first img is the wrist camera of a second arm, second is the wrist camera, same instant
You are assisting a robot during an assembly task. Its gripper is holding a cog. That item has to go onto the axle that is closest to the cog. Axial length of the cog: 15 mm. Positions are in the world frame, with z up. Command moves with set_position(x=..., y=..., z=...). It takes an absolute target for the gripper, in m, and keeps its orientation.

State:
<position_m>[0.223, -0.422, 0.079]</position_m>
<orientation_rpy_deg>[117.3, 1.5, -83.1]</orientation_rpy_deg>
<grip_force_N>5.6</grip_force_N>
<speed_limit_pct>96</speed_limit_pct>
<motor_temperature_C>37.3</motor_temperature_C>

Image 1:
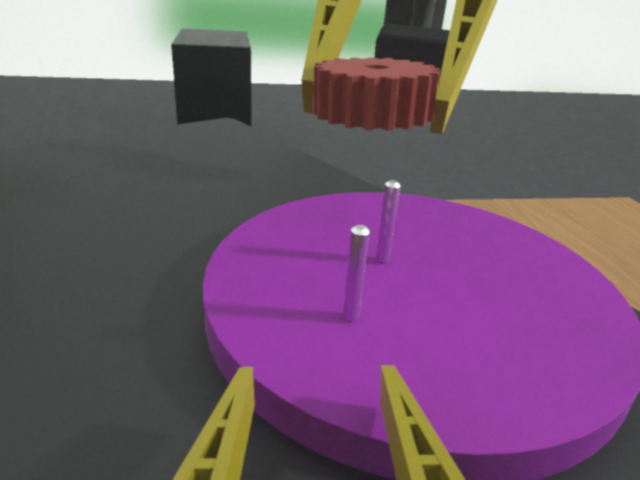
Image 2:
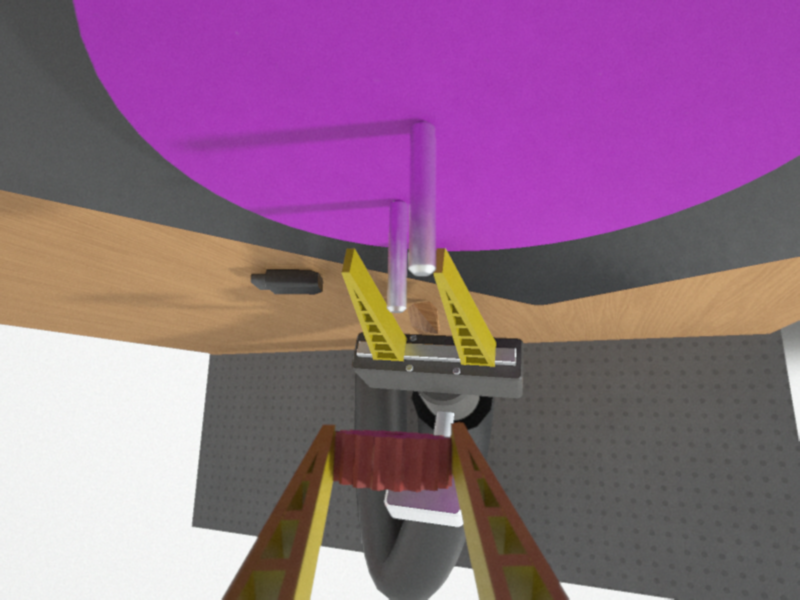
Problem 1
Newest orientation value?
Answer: [117.3, 1.5, -83.1]
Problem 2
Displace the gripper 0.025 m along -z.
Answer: set_position(x=0.223, y=-0.422, z=0.054)
